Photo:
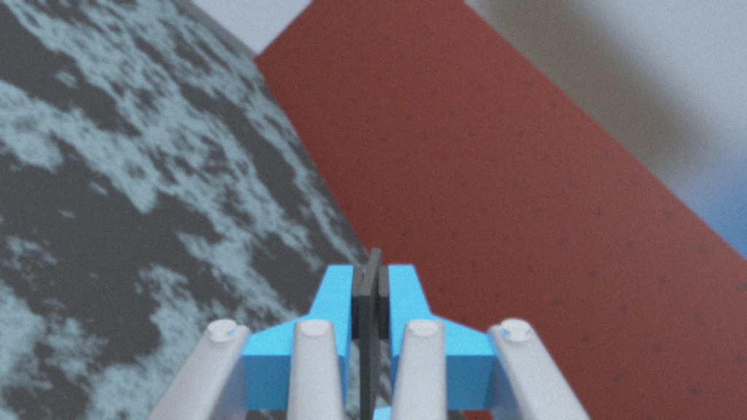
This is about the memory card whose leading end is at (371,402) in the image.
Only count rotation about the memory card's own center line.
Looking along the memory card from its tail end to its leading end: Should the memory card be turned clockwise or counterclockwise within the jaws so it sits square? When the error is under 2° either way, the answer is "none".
Counterclockwise

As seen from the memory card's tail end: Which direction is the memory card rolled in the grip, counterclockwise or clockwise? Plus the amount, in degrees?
5.5° clockwise

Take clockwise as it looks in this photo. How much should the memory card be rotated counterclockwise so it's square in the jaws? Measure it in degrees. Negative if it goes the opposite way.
5.5
